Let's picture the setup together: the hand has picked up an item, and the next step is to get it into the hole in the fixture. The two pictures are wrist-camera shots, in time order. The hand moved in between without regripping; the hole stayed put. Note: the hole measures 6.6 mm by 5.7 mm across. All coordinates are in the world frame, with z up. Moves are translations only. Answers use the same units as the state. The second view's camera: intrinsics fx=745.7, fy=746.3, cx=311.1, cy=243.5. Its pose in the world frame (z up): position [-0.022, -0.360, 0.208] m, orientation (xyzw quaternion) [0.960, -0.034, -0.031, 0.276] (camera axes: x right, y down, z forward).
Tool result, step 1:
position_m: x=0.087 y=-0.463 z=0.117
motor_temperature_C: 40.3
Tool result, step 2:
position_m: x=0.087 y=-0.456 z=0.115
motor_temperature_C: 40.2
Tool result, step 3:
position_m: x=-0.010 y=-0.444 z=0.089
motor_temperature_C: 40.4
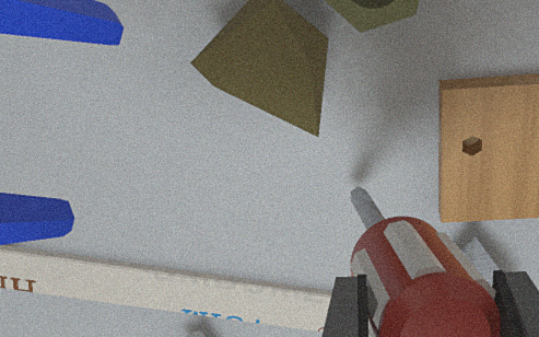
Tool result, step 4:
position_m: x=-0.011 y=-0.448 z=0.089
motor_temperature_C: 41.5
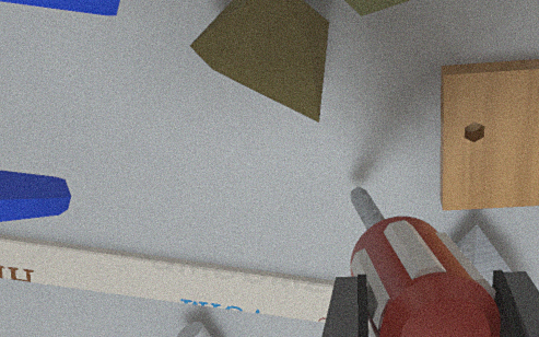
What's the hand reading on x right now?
-0.011 m
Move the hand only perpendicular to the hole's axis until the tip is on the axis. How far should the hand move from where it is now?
x=0.034 y=0.018 z=0.000
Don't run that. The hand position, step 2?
x=0.087 y=-0.456 z=0.115
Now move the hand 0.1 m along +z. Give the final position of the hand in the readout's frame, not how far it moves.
x=-0.011 y=-0.448 z=0.189
